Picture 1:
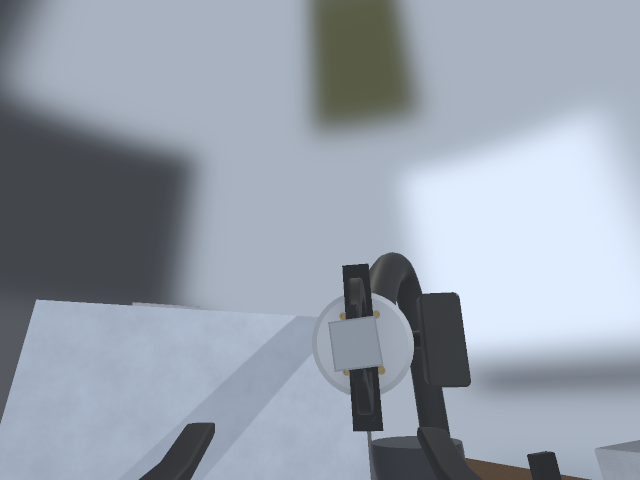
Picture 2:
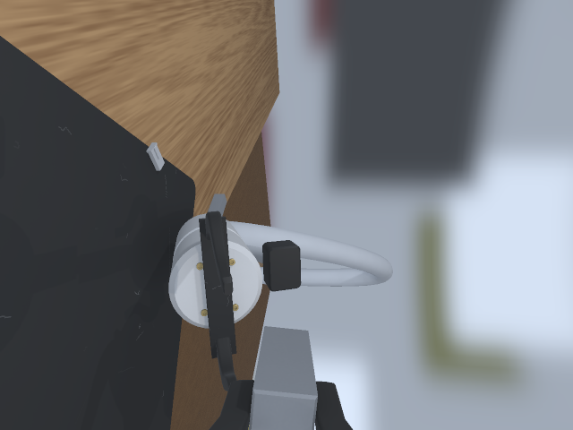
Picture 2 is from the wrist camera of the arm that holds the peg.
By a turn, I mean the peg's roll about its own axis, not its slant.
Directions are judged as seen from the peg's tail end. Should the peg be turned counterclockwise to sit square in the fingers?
Yes

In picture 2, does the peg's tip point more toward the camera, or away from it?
Away

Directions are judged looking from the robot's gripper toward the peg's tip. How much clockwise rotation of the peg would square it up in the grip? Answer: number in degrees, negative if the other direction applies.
-5
